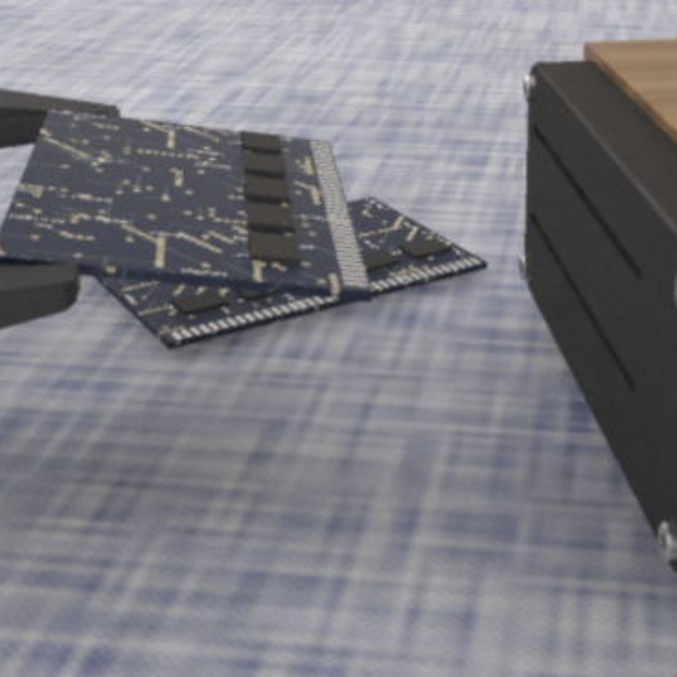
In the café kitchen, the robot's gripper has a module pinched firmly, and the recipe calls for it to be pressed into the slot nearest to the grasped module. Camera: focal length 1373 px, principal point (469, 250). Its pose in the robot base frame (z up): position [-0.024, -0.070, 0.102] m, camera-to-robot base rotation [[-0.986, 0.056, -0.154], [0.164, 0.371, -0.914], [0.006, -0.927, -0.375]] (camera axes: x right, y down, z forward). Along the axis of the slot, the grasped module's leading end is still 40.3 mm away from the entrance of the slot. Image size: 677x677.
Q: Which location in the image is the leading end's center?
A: (347, 209)
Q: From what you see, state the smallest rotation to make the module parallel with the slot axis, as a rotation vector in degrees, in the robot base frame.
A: [0, 10, 0]
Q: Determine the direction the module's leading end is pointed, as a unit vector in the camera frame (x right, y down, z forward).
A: [0.97, 0.10, 0.22]
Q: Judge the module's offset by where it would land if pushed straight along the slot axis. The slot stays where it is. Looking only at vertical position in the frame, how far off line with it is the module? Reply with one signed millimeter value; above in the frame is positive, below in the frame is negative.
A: -1.2 mm
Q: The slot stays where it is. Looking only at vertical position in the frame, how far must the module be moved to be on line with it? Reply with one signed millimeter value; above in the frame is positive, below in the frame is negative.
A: +1.2 mm
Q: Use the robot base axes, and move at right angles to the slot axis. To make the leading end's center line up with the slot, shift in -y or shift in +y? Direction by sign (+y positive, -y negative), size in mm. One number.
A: -0.9
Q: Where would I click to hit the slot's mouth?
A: (579, 190)
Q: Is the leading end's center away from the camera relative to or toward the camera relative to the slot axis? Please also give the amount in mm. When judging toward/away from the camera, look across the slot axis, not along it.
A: Toward, 0.5 mm
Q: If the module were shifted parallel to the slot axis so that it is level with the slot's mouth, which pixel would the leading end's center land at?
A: (580, 197)
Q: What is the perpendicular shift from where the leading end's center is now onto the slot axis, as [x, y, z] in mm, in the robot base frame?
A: [0.0, -0.9, 1.0]
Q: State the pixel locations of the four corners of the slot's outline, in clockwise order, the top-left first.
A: (534, 123), (638, 267), (638, 280), (534, 133)
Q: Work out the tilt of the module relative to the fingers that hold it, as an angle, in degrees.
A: 10°
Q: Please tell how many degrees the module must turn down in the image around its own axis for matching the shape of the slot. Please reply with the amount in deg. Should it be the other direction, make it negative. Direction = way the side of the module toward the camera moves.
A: 1
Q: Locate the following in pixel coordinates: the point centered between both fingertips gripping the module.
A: (102, 188)
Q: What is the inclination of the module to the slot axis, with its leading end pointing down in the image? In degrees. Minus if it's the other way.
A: 9
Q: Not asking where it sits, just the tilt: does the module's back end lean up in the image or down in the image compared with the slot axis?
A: Up
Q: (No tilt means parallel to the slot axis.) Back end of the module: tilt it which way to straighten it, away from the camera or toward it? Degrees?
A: Away from the camera, 4°
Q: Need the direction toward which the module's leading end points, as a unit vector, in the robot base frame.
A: [-0.99, -0.01, -0.17]
